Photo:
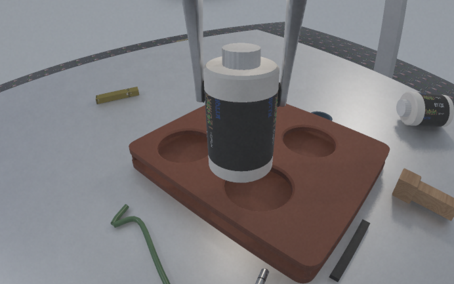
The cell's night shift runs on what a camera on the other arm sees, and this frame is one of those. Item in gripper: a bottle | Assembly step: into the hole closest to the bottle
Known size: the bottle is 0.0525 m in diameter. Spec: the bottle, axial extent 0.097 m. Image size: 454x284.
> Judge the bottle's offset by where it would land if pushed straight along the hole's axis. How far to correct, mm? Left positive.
-17 mm
